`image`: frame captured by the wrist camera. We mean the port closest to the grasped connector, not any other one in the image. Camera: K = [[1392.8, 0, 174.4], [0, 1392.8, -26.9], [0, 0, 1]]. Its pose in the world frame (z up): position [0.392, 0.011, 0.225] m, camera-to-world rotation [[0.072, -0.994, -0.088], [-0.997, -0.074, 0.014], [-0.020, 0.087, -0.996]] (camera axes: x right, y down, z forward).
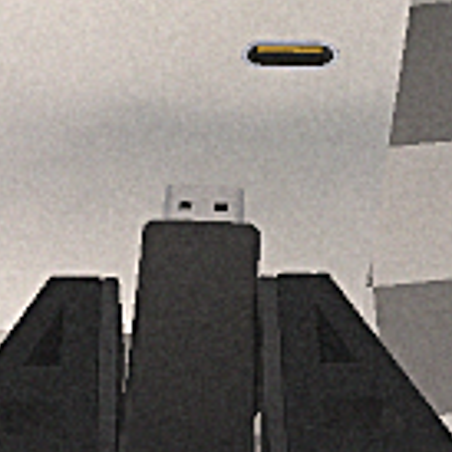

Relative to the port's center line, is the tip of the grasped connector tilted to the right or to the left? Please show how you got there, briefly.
Tip at (205,191)
20 mm back along its center line: (194,348)
If it were straight, that would be at (203,361)
The difference has a component of 8.0 px to the left
At about 10.75 px/mm, that's 8.0 / 10.75 = 0.7 mm
Its rear end leans asin(0.7 / 20) = 2° that way, so its tip points to the right
=> Right
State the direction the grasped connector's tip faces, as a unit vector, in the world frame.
[0.53, -0.01, -0.85]
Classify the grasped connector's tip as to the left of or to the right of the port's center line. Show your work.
Tip at (205,191), port at (290,54)
Gap along the axis ≈ 9.6 mm
Pushed straight in, it lands at (205,121)
Its miss has a component of 86.0 px to the left
Scale that way ≈ 9.41 px/mm
Offset = 86.0 / 9.41 = 9.1 mm
=> Left
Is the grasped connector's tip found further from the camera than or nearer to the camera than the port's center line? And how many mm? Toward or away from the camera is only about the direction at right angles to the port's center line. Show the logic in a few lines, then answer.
Tip at (205,191), port at (290,54)
Gap along the axis ≈ 9.6 mm
Pushed straight in, it lands at (205,121)
Its miss has a component of 65.4 px further from the camera
Scale that way ≈ 6.38 px/mm
Offset = 65.4 / 6.38 = 10.3 mm
=> 10.3 mm further
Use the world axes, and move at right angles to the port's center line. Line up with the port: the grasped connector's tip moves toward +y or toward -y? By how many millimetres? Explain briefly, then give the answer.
Move to the right ≈ 9.1 mm, along [0.10, -0.99, 0.03]
Move further from the camera ≈ -10.2 mm, along [-0.79, -0.09, -0.61]
y: 9.1 × -0.99 + -10.2 × -0.09 = -8.1 mm
=> 8.1 mm -y
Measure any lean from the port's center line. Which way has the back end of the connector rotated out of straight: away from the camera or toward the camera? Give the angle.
Toward the camera, 6°
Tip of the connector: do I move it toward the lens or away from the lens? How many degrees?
Toward the lens, 6°
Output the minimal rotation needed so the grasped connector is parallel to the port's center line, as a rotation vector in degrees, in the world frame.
[2, -6, 1]
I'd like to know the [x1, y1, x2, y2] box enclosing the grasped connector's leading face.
[165, 181, 244, 200]
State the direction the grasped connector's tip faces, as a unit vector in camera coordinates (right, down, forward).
[0.06, -0.60, 0.80]
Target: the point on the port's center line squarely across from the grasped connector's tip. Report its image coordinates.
(294,124)
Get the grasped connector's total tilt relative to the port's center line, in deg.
6
